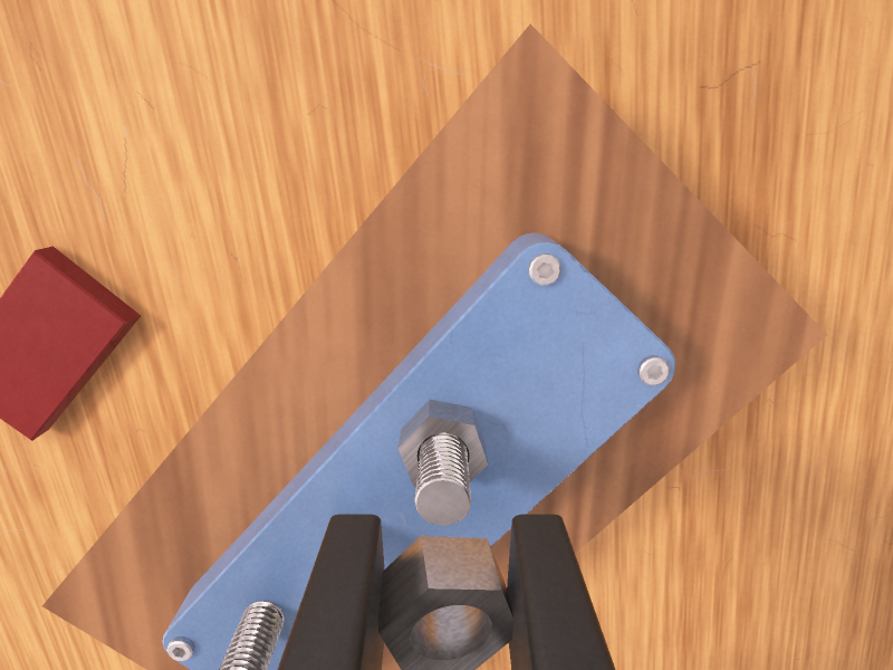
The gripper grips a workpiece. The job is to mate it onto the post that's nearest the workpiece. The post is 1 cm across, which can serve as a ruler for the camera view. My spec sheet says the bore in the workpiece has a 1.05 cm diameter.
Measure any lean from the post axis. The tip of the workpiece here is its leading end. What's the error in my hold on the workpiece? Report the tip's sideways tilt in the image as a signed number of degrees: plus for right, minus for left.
-9°
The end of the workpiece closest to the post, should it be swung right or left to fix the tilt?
It should be swung right.
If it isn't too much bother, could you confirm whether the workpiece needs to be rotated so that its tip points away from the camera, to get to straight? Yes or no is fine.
Yes
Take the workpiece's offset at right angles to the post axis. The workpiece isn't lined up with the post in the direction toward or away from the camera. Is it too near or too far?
Too near
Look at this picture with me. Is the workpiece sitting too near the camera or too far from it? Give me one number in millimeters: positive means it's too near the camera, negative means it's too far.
+1 mm
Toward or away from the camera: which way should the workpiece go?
Away from the camera
